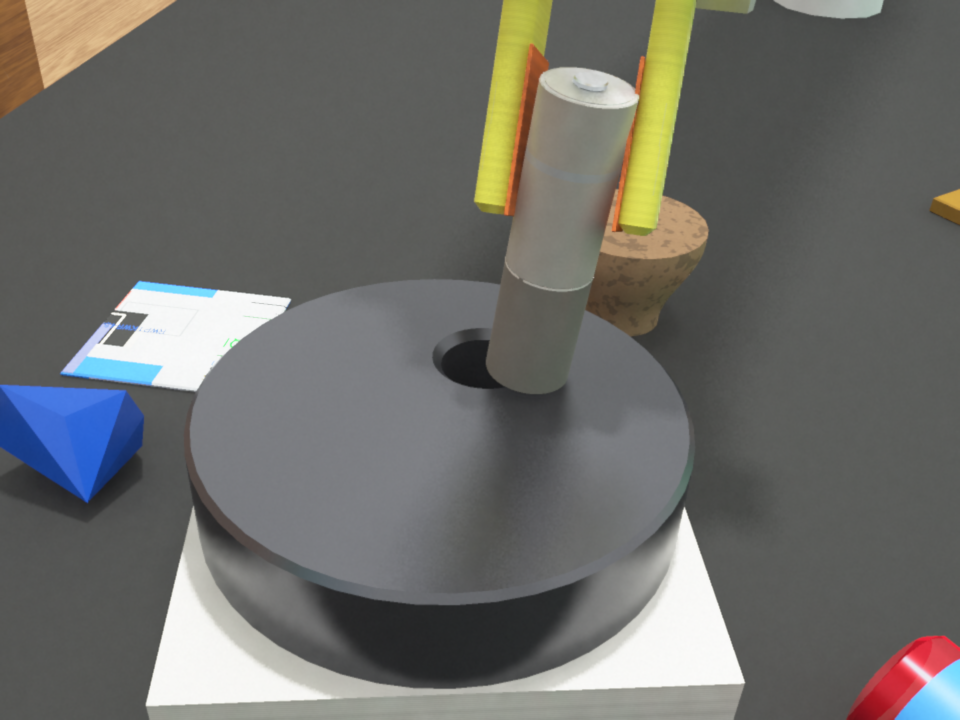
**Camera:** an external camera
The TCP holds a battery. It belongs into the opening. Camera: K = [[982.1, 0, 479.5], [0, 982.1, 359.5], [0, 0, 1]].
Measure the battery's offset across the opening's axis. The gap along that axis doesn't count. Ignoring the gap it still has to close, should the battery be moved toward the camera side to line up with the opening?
No

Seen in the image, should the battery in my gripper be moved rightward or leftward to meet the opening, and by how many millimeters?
Leftward, 9.4 mm

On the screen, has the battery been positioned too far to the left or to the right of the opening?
It has been positioned too far to the right.

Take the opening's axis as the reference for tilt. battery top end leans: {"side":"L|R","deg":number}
{"side":"R","deg":6}
